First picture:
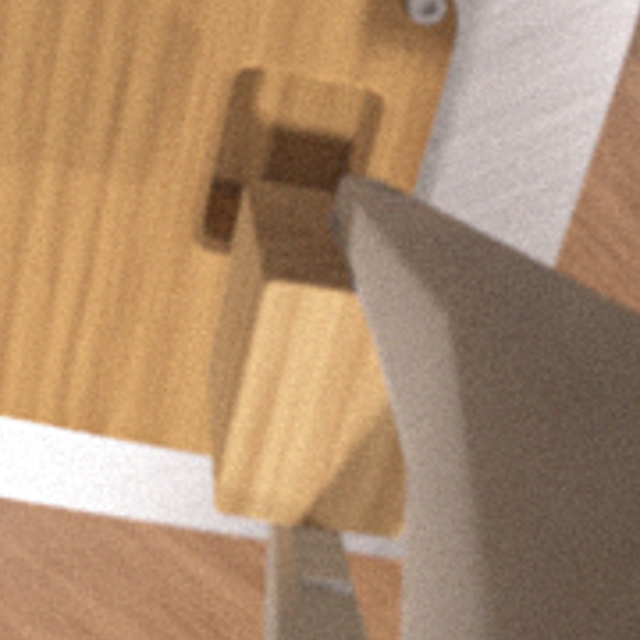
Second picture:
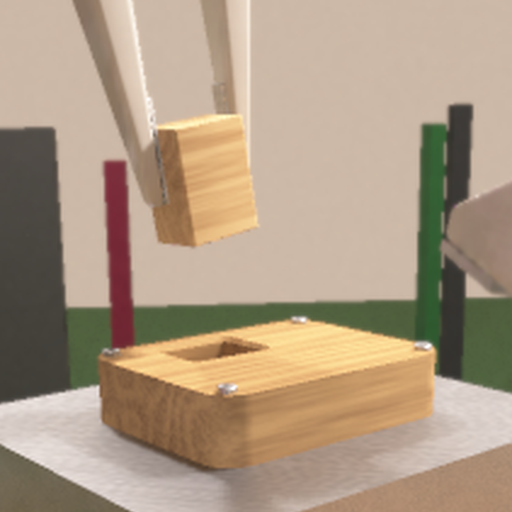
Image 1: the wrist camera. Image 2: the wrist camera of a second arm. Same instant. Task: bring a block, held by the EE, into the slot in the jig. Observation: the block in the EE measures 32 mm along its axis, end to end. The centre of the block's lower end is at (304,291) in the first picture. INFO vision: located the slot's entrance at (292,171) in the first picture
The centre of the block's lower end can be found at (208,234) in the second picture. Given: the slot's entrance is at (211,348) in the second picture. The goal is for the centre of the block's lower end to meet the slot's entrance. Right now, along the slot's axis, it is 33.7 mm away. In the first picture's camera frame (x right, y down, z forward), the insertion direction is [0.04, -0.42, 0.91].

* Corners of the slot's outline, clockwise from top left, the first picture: (236,67), (389,97), (342,267), (198,241)
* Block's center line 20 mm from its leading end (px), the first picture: (323,362)
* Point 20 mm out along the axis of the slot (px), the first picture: (298,237)
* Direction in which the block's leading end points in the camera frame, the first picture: [0.00, -0.27, 0.96]
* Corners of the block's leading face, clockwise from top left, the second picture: (156,242), (221,223), (259,226), (193,247)
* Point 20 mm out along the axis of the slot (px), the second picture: (210,281)
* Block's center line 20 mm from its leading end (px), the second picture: (196,165)
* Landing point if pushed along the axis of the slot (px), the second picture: (210,348)
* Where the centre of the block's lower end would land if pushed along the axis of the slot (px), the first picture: (292,169)

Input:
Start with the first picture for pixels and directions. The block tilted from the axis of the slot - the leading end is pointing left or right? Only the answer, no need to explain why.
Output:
Left

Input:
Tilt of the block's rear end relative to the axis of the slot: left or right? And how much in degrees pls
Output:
Right, 4 degrees

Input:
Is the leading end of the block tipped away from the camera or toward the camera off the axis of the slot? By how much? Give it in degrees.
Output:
Away, 9 degrees

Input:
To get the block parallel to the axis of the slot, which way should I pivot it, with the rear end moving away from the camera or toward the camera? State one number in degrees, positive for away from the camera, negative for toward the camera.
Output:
9
